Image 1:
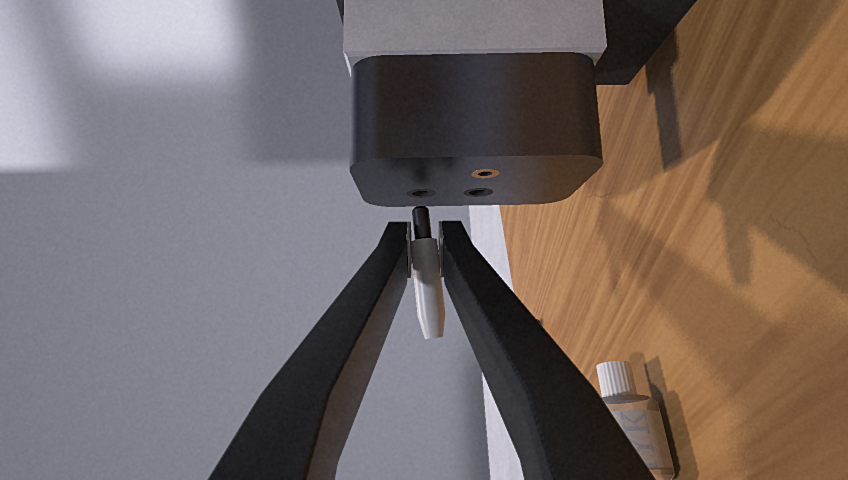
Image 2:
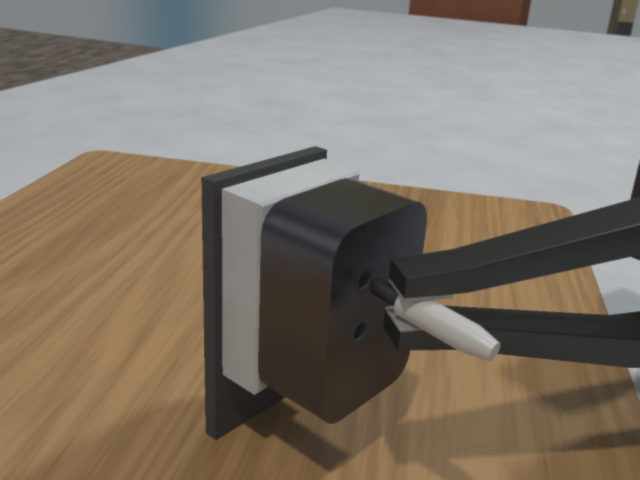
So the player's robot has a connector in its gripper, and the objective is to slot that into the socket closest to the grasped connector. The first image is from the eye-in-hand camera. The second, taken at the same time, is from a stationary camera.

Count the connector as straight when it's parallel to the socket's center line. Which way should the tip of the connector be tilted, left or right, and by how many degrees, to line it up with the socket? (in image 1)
Right, 5 degrees
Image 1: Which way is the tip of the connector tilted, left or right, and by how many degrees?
Left, 5 degrees
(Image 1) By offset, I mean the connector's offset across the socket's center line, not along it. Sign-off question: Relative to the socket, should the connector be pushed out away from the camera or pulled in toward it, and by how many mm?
In toward the camera, 1.2 mm
